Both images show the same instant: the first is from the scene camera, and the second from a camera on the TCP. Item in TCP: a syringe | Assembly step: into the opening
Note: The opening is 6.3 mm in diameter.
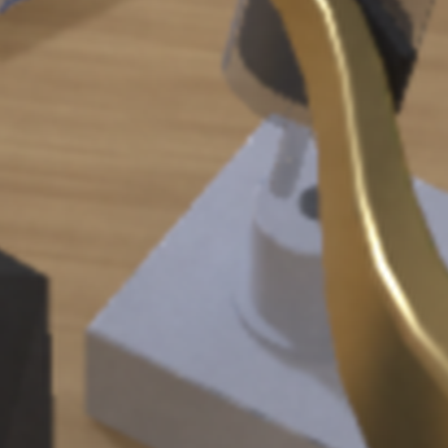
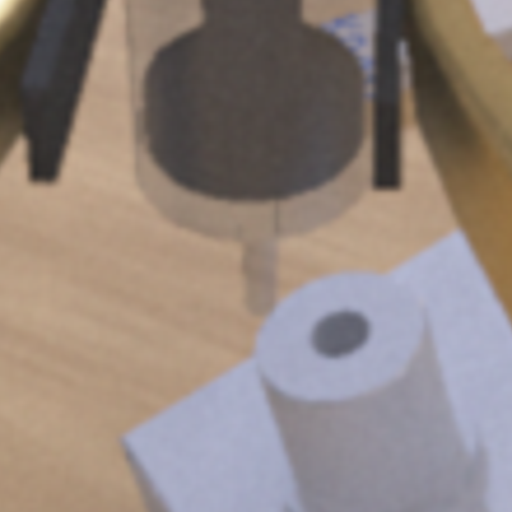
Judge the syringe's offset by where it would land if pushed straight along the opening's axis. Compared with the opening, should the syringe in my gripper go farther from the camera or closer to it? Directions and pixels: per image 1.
It should go farther from the camera.

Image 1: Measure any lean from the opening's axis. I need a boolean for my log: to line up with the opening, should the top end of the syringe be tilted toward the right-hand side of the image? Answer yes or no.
no

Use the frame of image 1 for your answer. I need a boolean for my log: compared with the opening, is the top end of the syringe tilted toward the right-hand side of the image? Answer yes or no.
yes

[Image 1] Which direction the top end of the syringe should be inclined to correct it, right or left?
It should be inclined to the left.

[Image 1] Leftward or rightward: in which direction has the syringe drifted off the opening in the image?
Leftward

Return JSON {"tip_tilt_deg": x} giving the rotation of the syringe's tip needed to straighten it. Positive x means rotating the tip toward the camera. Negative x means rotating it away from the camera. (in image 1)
{"tip_tilt_deg": -7}

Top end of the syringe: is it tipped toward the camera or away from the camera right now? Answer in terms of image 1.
away
